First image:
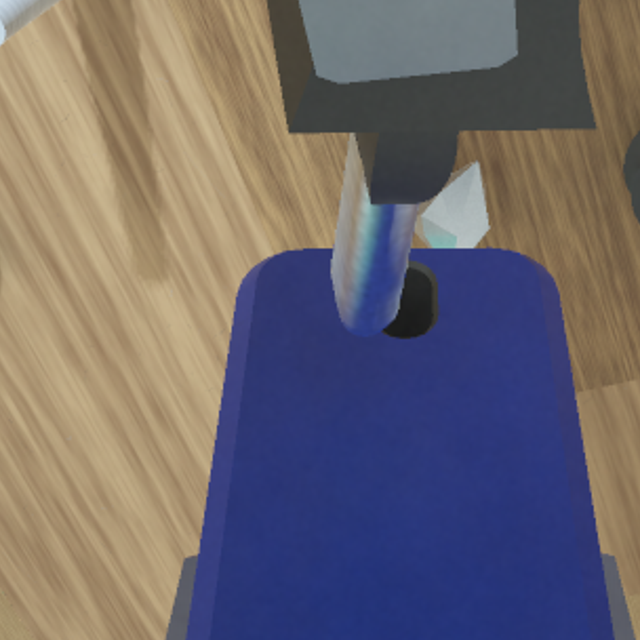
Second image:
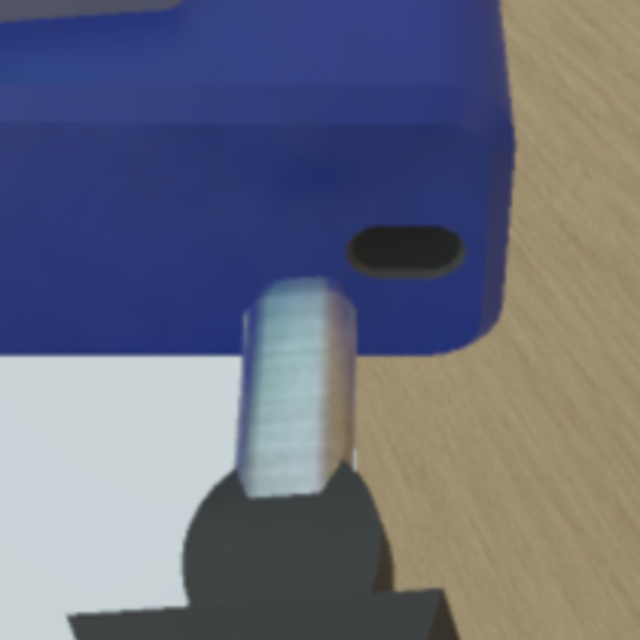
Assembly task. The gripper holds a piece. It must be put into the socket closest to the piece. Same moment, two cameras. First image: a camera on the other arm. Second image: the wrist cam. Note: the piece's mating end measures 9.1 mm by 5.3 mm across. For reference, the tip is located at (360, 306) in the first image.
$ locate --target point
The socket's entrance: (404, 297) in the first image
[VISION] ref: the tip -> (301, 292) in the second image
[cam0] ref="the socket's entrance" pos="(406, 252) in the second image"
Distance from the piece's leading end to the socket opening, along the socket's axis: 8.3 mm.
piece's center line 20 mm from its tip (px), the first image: (390, 134)
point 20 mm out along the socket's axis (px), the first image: (404, 141)
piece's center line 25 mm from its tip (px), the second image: (288, 585)
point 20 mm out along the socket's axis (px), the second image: (411, 439)
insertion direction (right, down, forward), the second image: [0.00, -0.63, 0.78]
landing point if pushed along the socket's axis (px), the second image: (304, 219)
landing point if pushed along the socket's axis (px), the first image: (363, 368)

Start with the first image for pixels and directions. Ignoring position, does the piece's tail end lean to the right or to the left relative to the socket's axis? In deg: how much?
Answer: right, 8 degrees

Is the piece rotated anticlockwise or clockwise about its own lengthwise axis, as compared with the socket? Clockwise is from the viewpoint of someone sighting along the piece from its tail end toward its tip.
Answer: anticlockwise

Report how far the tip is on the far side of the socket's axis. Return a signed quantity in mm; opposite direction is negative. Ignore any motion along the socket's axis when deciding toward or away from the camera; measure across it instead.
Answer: -9

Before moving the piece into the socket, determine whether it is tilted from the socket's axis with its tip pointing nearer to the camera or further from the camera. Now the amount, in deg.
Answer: further, 1 degree

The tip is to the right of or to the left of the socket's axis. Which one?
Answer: left

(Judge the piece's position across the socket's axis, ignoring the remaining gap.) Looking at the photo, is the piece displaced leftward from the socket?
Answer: Yes

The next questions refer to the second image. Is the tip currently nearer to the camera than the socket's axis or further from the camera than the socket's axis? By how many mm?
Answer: nearer, 4 mm
